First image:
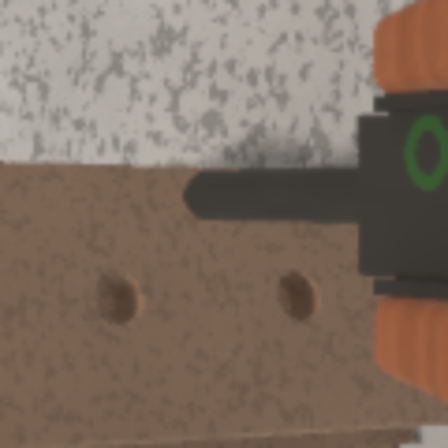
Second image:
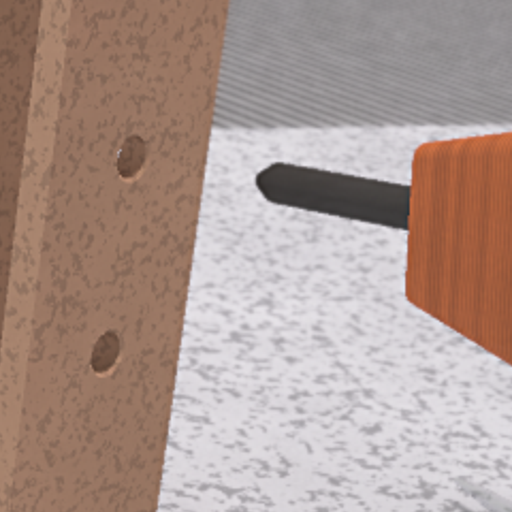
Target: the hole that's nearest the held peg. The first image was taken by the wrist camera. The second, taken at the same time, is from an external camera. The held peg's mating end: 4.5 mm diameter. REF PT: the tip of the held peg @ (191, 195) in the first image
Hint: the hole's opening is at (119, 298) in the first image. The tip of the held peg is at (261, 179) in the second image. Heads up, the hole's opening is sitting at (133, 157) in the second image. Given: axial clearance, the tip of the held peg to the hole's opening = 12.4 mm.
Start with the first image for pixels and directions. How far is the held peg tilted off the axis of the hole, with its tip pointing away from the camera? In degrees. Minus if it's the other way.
11.8
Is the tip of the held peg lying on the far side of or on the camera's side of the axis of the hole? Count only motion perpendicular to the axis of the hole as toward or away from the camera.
Far side
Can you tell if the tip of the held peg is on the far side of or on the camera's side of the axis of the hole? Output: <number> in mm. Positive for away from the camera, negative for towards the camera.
1.8
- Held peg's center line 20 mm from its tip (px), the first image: (326, 195)
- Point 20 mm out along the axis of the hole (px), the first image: (260, 250)
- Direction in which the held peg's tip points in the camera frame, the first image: [-0.36, 0.01, 0.93]
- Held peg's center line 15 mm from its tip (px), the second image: (352, 197)
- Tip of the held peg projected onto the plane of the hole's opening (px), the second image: (173, 152)
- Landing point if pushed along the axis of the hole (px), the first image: (109, 227)
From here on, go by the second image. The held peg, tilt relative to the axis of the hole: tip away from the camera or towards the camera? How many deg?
16.0 deg away
